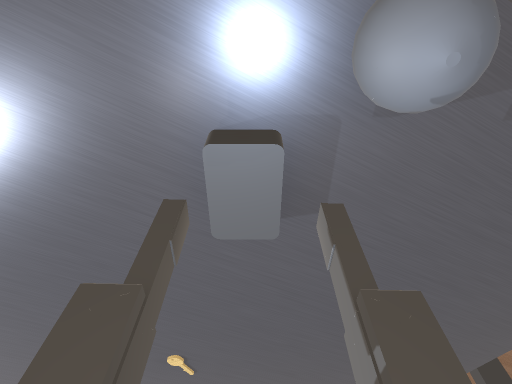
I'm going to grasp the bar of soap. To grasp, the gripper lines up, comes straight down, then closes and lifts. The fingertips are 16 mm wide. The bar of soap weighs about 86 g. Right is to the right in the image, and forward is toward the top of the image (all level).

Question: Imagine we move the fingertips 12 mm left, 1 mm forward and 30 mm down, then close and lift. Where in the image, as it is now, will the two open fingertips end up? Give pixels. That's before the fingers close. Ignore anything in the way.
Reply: (178, 179) and (290, 182)

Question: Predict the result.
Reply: The fingers miss it, and close on air.

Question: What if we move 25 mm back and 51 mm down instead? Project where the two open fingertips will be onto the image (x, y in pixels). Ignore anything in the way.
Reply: (206, 195) and (302, 197)

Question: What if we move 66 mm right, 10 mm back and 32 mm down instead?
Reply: (304, 193) and (411, 196)

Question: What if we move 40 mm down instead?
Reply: (200, 173) and (307, 176)

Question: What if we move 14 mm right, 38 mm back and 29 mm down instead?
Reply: (224, 230) and (324, 232)

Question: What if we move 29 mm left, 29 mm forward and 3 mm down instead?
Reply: (122, 160) and (265, 163)

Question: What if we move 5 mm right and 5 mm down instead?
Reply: (199, 205) and (325, 208)

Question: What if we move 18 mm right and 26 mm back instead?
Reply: (224, 247) and (343, 250)

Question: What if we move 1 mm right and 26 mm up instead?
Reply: (179, 246) and (330, 250)
